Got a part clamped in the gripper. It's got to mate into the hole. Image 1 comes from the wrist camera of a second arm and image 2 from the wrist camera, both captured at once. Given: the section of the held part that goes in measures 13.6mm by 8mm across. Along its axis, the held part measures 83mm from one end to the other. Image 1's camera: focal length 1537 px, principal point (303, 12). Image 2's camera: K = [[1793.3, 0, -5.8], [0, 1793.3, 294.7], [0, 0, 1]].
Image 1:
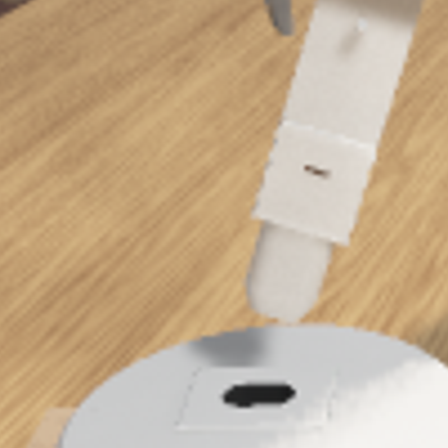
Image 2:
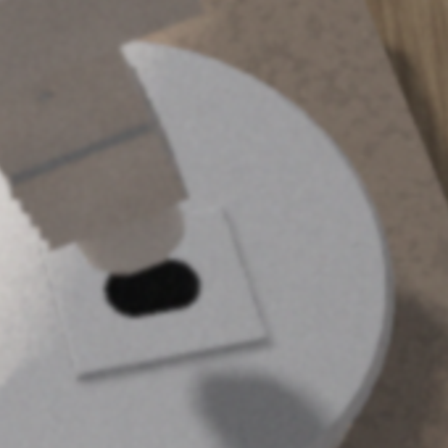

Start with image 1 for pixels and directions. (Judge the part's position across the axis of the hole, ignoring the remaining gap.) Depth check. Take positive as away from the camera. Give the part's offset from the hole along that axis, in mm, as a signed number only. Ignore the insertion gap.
+1
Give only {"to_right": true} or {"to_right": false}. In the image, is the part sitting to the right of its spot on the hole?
{"to_right": true}
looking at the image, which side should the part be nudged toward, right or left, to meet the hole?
left
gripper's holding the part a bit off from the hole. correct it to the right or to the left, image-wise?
to the left
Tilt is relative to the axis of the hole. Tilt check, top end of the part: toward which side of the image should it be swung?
Left
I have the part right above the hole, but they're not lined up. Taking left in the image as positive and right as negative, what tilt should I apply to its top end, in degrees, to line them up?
21°
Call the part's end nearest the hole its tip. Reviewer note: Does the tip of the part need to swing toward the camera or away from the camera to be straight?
The tip needs to swing 3° toward the camera.
